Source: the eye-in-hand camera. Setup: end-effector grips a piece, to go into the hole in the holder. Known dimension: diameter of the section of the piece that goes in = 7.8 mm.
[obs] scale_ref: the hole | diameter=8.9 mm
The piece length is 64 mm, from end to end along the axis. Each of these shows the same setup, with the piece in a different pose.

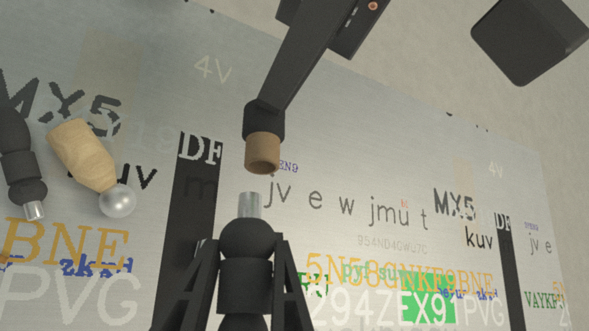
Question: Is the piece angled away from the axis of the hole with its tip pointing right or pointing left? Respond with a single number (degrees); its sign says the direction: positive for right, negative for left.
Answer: 0

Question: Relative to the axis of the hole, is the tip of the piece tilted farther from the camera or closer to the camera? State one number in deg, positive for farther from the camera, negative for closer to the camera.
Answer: -4

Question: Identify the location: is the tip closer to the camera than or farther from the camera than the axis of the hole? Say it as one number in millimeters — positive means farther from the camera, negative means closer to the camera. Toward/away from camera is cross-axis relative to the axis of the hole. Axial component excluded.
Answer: 7.7
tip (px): [250, 195]
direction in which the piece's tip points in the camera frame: [0.00, -0.91, 0.41]

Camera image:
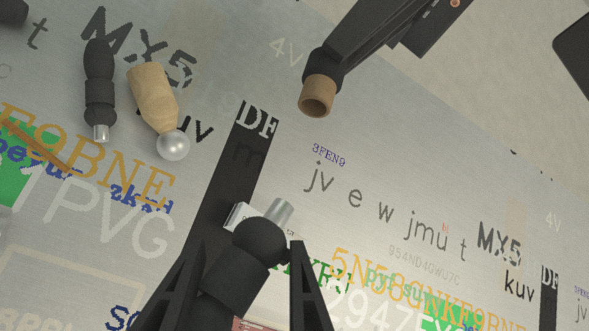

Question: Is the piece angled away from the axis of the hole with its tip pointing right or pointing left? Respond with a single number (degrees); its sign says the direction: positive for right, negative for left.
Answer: 16

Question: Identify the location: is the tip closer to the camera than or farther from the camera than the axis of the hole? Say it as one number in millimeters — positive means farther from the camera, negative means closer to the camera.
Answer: 16.0
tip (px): [284, 204]
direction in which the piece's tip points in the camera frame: [0.51, -0.73, 0.45]

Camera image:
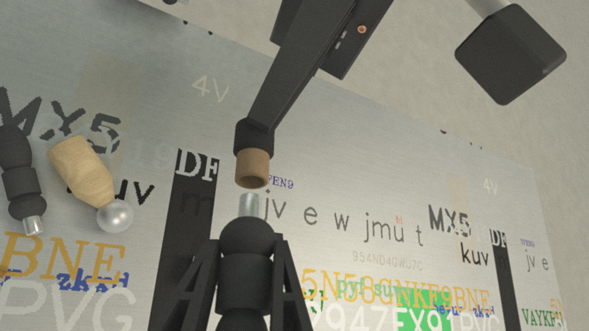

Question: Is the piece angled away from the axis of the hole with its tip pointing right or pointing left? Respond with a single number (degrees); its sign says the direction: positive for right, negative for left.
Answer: 0

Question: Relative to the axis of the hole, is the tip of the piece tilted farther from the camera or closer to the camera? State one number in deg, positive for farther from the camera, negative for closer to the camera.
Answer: 0

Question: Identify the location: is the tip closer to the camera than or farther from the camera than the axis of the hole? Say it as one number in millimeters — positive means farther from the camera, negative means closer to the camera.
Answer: 1.9
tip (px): [250, 197]
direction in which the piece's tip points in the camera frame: [0.00, -0.86, 0.51]

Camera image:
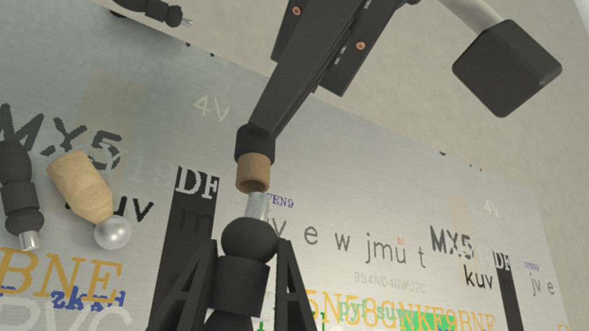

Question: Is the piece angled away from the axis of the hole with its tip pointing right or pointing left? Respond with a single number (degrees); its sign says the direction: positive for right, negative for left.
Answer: 9

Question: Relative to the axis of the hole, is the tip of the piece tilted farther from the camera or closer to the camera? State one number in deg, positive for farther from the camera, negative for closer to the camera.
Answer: -13

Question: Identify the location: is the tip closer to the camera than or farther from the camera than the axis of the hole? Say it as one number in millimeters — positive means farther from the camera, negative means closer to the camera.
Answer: -0.4
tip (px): [260, 196]
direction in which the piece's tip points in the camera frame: [0.18, -0.90, 0.39]

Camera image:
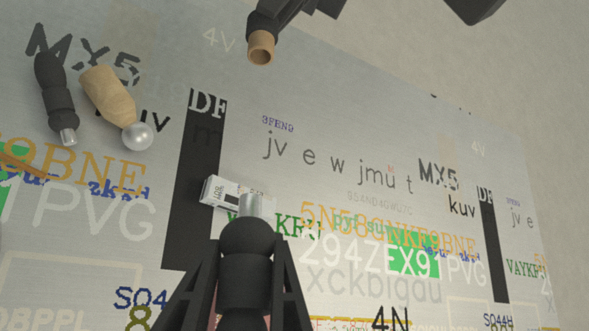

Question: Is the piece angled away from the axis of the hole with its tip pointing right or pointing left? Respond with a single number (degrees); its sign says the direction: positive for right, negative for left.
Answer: 0

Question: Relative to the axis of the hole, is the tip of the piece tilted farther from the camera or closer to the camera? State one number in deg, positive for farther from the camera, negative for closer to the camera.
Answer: 0

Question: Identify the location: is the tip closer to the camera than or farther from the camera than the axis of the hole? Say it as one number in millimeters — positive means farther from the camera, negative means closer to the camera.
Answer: 0.0
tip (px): [250, 197]
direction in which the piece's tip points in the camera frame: [0.00, -0.86, 0.51]
